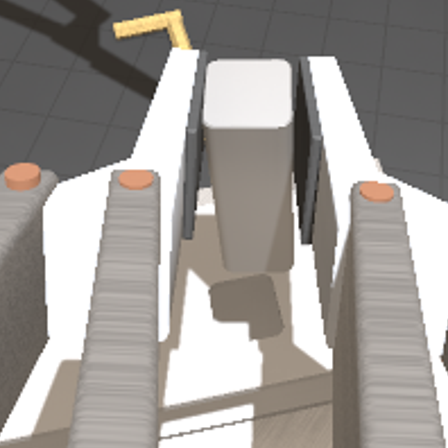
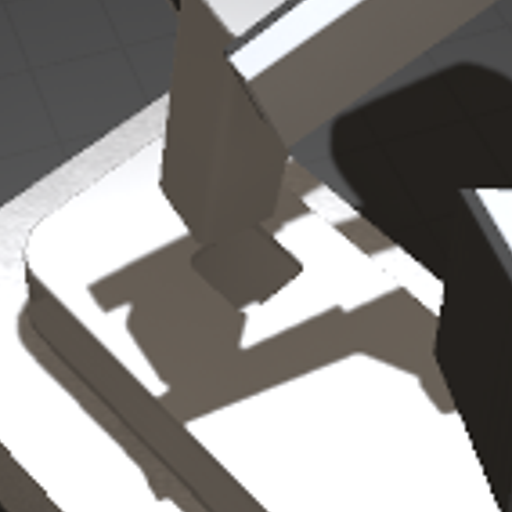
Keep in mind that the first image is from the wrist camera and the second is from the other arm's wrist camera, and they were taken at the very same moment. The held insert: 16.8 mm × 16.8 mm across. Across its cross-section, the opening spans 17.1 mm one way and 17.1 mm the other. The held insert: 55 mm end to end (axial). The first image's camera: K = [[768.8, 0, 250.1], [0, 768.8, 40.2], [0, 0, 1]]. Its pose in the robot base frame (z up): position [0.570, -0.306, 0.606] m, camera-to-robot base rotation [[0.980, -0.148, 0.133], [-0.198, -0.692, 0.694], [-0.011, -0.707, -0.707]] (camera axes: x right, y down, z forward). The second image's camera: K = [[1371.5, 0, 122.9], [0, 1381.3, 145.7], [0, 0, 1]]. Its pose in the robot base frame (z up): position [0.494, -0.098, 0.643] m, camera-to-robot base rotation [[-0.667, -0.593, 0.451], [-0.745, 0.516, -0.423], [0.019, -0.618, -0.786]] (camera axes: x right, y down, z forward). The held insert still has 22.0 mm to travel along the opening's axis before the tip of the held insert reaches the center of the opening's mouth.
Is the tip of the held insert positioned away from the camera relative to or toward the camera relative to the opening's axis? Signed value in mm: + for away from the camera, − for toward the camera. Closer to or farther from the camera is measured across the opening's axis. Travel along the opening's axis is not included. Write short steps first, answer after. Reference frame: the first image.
The first image: tip at [258, 240], opening at [245, 308]
The second image: tip at [216, 197], opening at [246, 264]
Let g be the gap along the axis, d the offset away from the first image's camera, and s the offset to the right in the first image
s ≈ 3.6 mm
In the first image it looks 15.3 mm out along the axis: 0.43 g + 0.9 d - 0.02 s = 15.3
In the second image it looks 10.9 mm out along the axis: 0.56 g - 0.56 d + 0.62 s = 10.9
Solving: g = 22.0 mm, d = 6.6 mm
=> 6.6
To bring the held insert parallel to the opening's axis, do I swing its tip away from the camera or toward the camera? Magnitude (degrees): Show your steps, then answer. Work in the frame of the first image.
If it were straight, the held insert would be seen about 30° from end-on
It's seen about 30° from end-on
Its upper end leans 30 - 30 = 0°
=> 0 deg
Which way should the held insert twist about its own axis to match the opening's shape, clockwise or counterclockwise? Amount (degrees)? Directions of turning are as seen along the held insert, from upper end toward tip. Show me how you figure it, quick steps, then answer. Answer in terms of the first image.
Across its tip, its midline runs from [223, 240] to [293, 240]
Matched to the opening, that would run from [224, 247] to [292, 233]
So it's rolled about 13° clockwise
=> Counterclockwise, 13 deg
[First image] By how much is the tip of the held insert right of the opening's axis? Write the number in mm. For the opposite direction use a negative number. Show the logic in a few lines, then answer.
Tip at [258, 240], opening at [245, 308]
Gap along the axis ≈ 22.0 mm
Pushed straight in, it lands at [258, 284]
Its miss has a component of 14.1 px right
Scale that way ≈ 3.88 px/mm
Offset = 14.1 / 3.88 = 3.6 mm
=> 3.6
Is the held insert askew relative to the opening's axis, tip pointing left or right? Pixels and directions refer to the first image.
Right
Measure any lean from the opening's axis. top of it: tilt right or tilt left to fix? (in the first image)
right
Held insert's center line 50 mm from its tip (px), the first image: [248, 109]
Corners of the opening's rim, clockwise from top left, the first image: [206, 284], [270, 272], [285, 334], [217, 348]
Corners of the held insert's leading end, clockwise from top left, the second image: [153, 181], [231, 147], [280, 214], [201, 250]
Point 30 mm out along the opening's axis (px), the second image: [261, 170]
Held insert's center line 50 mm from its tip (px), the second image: [250, 10]
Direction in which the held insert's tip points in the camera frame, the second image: [-0.05, 0.60, 0.80]
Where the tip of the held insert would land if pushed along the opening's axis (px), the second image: [208, 265]
